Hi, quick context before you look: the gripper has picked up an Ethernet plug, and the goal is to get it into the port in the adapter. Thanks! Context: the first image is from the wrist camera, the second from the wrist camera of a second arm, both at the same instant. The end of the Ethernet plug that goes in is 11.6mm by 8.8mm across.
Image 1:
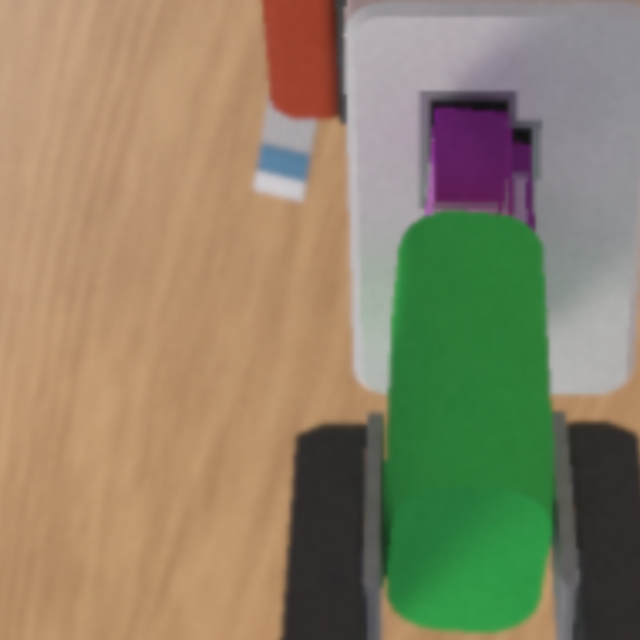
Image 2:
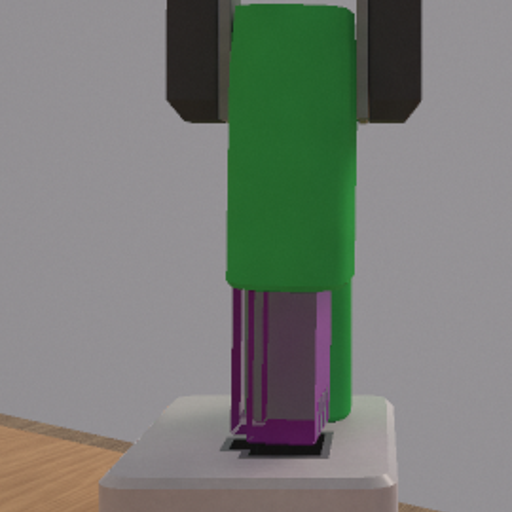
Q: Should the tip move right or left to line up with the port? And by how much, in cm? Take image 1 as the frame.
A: Right, 0.01 cm
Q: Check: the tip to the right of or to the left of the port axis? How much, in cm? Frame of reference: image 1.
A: Left, 0.01 cm
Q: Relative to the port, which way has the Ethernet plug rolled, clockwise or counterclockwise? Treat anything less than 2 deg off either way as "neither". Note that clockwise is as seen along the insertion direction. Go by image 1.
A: Clockwise
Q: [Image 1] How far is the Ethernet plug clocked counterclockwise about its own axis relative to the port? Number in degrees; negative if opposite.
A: -5
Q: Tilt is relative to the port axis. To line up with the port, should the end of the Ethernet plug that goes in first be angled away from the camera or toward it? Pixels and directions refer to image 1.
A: toward
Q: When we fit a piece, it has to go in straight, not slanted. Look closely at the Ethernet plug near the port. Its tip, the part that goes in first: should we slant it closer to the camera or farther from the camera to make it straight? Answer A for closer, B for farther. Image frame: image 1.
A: A
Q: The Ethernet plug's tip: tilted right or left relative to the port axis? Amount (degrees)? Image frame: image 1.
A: Right, 1 deg
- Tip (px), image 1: (466, 160)
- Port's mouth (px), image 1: (467, 150)
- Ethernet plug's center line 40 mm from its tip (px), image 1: (467, 534)
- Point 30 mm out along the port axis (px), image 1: (475, 422)
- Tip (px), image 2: (289, 431)
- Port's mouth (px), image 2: (288, 444)
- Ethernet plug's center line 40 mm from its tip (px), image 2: (295, 32)
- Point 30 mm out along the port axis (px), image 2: (288, 145)
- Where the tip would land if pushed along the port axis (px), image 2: (289, 444)
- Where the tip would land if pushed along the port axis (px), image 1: (466, 150)
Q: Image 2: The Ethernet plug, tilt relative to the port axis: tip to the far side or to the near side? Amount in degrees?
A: Far side, 2 deg
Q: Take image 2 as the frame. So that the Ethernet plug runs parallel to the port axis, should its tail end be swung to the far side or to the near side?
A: Far side
